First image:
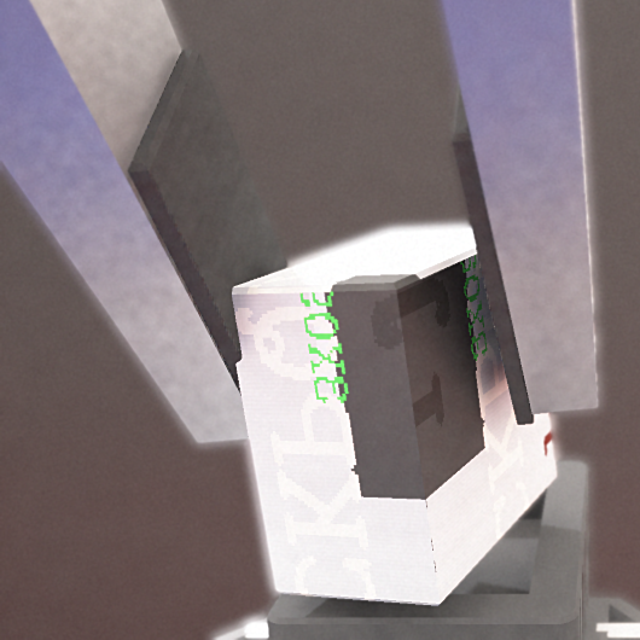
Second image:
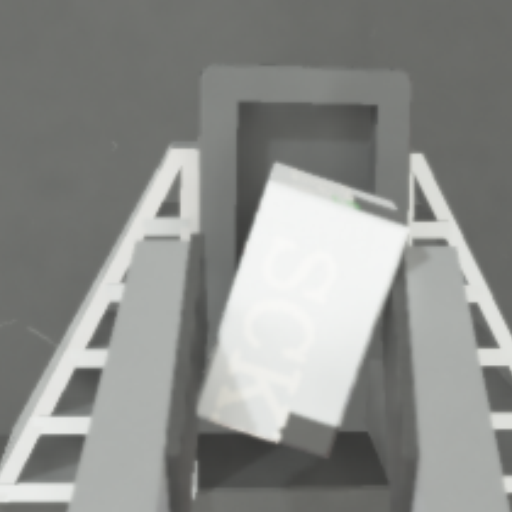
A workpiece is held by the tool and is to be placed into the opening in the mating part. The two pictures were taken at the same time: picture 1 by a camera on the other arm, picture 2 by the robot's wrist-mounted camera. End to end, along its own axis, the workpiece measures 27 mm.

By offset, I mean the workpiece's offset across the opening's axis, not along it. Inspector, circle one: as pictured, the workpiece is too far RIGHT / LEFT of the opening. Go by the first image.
Left
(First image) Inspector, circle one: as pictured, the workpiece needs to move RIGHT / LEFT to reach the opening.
Right
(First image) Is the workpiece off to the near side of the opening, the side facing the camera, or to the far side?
near
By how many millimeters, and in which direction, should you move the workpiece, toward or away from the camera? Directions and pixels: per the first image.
7.9 mm away from the camera
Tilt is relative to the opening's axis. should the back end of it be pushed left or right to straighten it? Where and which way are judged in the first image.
right
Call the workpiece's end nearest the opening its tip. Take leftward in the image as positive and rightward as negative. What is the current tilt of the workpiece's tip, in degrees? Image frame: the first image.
-5.2°
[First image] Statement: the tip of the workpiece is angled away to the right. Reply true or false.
true
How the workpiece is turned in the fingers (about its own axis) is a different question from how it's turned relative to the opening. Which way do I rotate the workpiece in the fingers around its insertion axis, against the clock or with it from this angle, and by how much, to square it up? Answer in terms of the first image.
Against the clock, 17.5°
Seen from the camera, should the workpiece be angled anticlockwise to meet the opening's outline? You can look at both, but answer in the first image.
Yes
